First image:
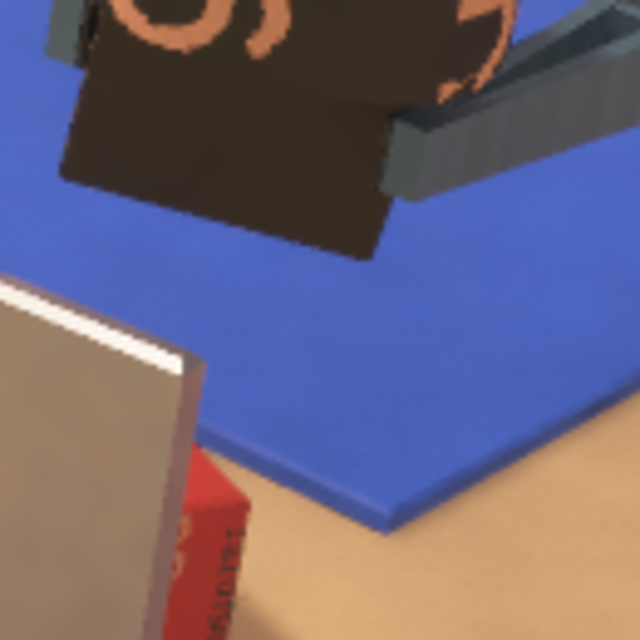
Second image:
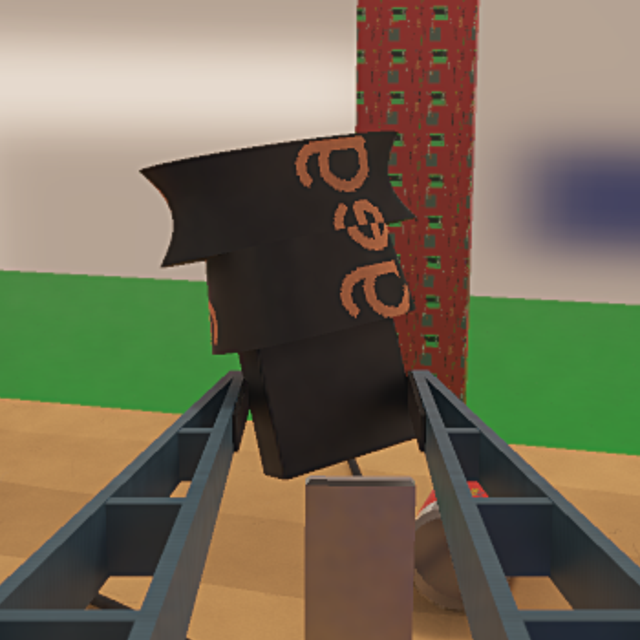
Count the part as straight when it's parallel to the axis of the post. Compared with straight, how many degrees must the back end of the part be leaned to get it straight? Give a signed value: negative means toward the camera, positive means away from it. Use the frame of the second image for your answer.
-10°
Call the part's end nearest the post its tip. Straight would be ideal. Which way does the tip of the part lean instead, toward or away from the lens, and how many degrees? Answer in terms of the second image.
Toward the lens, 10°
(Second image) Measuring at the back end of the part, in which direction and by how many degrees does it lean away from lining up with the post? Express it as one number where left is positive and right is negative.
+13°
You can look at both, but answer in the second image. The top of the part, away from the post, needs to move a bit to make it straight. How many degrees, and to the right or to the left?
13° to the right
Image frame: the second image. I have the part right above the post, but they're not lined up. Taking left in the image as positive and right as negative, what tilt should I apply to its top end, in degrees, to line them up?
-13°
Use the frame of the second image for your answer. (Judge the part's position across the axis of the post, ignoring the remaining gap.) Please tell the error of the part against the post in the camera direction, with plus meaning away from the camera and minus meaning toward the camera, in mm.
-10 mm
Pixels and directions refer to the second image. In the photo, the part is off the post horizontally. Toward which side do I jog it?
The right side
